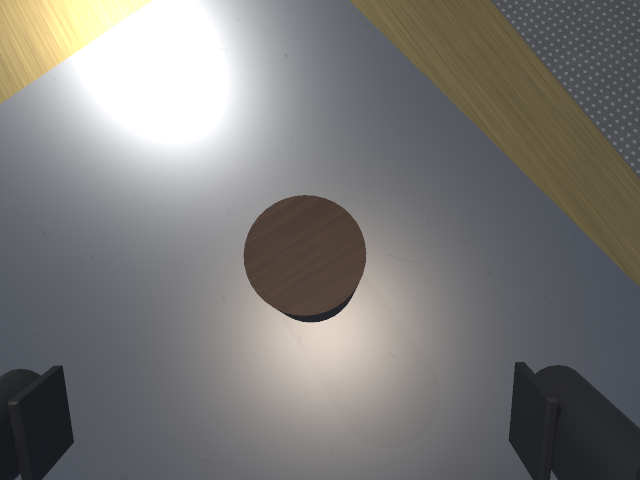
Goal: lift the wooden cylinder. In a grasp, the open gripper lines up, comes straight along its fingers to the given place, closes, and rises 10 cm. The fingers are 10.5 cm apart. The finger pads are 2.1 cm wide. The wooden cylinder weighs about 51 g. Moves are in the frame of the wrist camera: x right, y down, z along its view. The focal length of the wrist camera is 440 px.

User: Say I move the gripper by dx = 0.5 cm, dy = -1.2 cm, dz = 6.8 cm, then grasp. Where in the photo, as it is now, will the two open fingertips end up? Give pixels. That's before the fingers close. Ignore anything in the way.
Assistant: (180, 307) and (447, 305)

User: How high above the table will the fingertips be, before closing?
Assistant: 3.7 cm

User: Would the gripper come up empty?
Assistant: No
